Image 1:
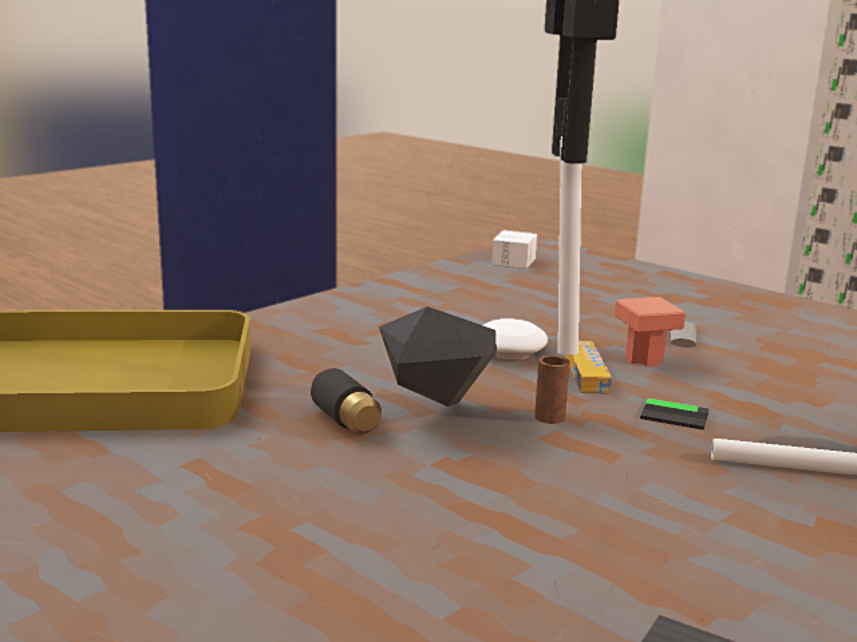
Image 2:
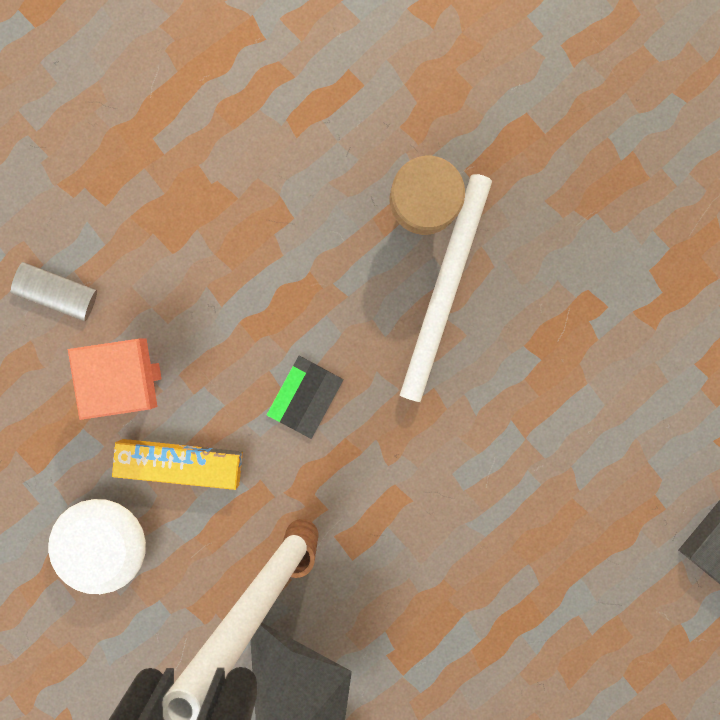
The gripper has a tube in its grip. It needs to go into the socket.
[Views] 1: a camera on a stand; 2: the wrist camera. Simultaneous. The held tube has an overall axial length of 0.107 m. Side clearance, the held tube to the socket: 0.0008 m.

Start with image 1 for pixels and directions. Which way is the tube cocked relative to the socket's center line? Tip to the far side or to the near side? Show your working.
If it were straight, the tube would be seen about 70° from end-on
It's seen about 78° from end-on
Its rear end leans 78 - 70 = 8° to the far side, so its tip points to the near side
Answer: near side
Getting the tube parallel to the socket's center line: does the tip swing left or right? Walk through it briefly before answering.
Tip at (568, 352)
50 mm back along its center line: (569, 253)
If it were straight, that would be at (575, 256)
The difference has a component of 6.6 px left
At about 2.06 px/mm, that's 6.6 / 2.06 = 3.2 mm
Its rear end leans asin(3.2 / 50) = 4° that way, so its tip points right
Answer: left
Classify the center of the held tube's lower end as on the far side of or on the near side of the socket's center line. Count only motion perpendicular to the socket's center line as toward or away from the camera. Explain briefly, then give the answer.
Image 1: tip at (568, 352), socket at (554, 360)
Image 2: tip at (294, 547), socket at (296, 559)
Let g be the gap along the axis, d the offset away from image 1's camera, and s the offset to the right in image 1
s ≈ 6.5 mm
In image 1 it looks 4.6 mm out along the axis: 0.93 g + 0.36 d = 4.6
In image 2 it looks -1.8 mm across the axis (right is positive): -1.0 d + 0.05 s = -1.8
Solving: g = 4.1 mm, d = 2.1 mm
Answer: far side
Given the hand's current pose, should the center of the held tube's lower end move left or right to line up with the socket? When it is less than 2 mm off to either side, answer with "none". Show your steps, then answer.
Tip at (568, 352), socket at (554, 360)
Gap along the axis ≈ 4.2 mm
Pushed straight in, it lands at (567, 360)
Its miss has a component of 13.0 px right
Scale that way ≈ 2.01 px/mm
Offset = 13.0 / 2.01 = 6.5 mm
Answer: left
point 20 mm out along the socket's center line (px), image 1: (557, 323)
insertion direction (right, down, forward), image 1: [-0.03, 0.94, 0.33]
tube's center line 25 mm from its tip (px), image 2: (277, 571)
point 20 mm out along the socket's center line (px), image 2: (291, 578)
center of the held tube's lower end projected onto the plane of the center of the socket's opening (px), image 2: (295, 543)
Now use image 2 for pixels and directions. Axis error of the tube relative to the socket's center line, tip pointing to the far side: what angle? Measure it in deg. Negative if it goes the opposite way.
-3
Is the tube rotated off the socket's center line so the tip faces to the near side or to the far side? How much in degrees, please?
3 degrees to the near side
